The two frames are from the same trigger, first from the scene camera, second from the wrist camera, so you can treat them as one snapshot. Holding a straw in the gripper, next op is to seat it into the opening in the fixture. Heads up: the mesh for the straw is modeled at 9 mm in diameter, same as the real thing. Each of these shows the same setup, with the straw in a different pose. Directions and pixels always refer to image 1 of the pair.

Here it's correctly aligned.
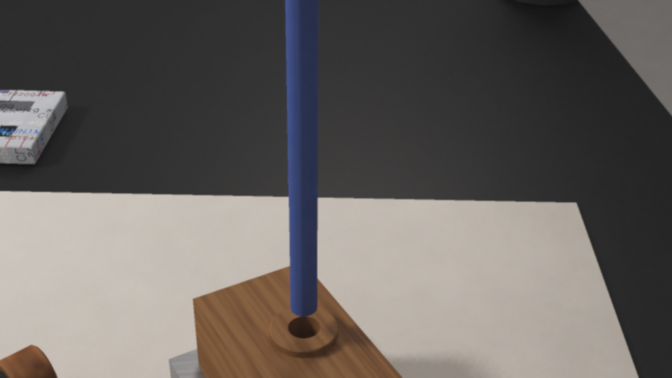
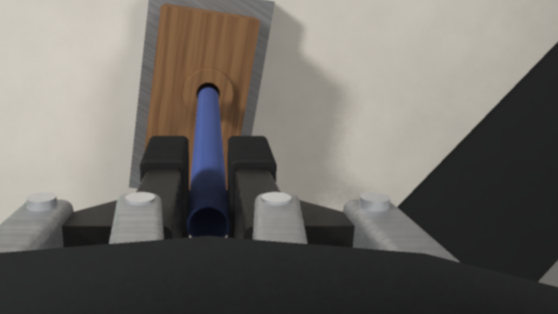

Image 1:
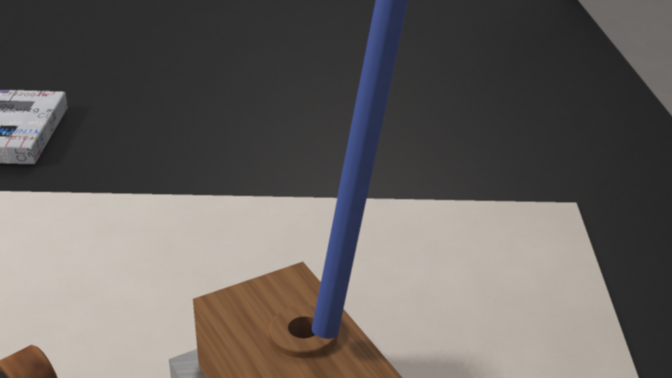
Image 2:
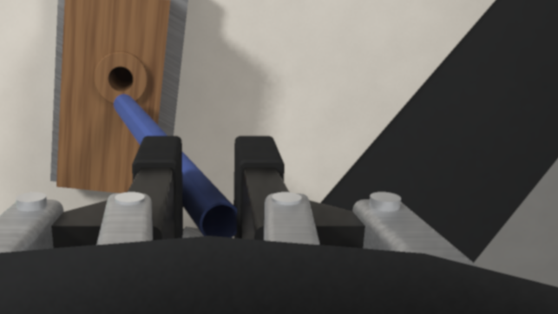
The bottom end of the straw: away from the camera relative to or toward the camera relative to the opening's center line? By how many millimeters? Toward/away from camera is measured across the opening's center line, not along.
toward, 7.5 mm
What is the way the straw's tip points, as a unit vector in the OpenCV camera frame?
[-0.18, 0.90, 0.41]
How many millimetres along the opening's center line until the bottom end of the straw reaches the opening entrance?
5.3 mm

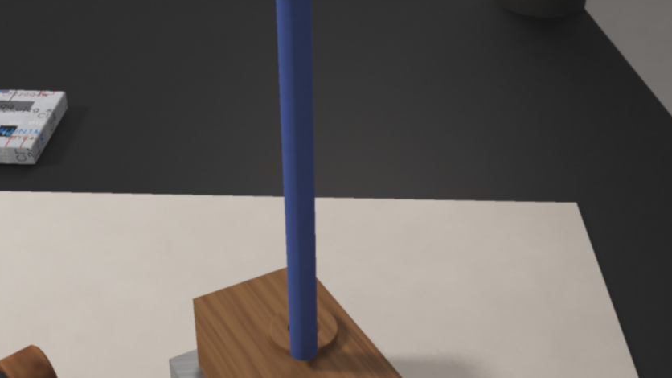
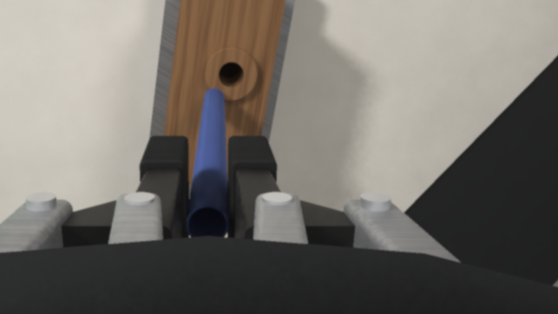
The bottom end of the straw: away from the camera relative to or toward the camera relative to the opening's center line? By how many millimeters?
toward, 12.7 mm
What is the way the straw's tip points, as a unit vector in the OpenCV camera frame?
[-0.01, 0.84, 0.55]
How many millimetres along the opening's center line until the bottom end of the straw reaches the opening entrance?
1.2 mm
